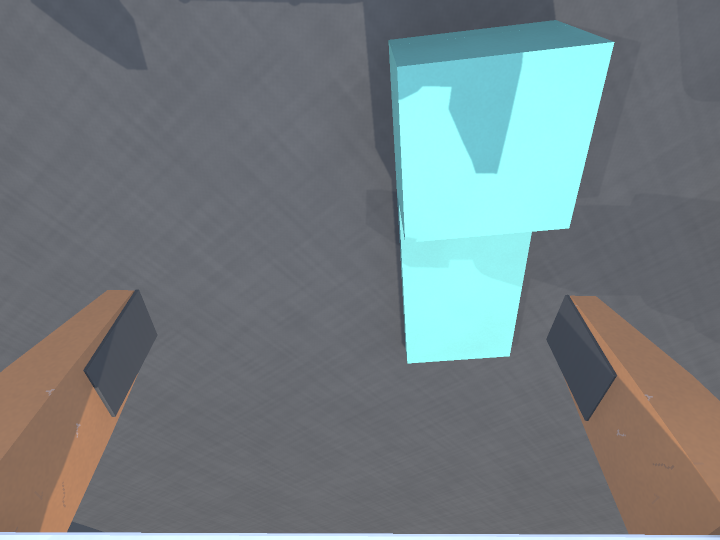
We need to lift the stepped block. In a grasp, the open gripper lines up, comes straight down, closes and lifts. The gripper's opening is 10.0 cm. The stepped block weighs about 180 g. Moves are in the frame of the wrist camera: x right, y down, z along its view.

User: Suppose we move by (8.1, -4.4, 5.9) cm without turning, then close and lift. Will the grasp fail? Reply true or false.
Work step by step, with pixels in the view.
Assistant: Open fingertips: (435, 182) and (690, 186)
Their height above the table: 1.7 cm
Way in: a finger hits the stepped block at (446, 194).
Answer: true
